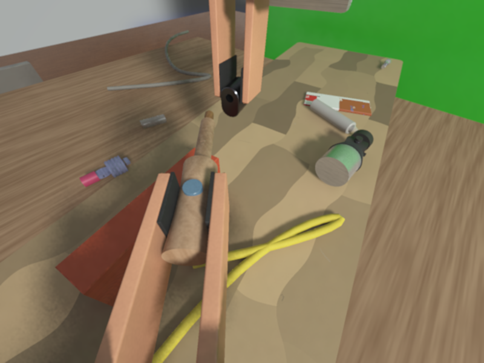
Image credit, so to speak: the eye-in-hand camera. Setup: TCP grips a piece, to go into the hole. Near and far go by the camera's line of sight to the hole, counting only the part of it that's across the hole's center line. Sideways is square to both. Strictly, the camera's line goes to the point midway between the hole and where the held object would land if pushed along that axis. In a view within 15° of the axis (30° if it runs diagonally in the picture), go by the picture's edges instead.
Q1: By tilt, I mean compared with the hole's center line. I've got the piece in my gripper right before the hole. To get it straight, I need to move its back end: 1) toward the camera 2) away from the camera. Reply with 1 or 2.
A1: 2

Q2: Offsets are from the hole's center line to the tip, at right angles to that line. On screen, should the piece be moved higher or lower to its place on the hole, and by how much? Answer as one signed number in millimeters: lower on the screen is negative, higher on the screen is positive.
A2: -1.6 mm

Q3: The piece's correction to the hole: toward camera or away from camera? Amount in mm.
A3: Away from camera, 1.4 mm.

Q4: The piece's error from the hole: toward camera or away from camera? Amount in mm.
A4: Toward camera, 1.4 mm.

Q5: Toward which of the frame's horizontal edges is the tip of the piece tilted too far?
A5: Toward the top edge

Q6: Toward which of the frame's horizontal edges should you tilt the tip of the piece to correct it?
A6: Toward the bottom edge
